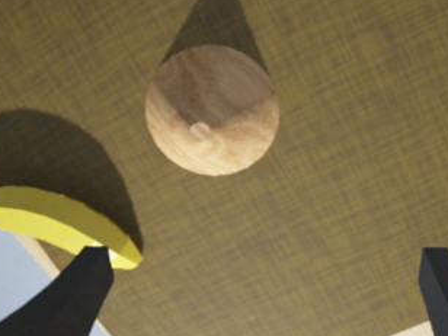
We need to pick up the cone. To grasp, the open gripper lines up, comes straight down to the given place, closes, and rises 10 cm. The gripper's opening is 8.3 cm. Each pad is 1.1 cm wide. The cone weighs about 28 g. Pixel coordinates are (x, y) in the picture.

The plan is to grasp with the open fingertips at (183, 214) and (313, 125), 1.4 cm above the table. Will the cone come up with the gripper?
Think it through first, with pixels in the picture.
Way in: clear.
Between the pads: nothing. They close 0.5 cm short of it.
Answer: No.
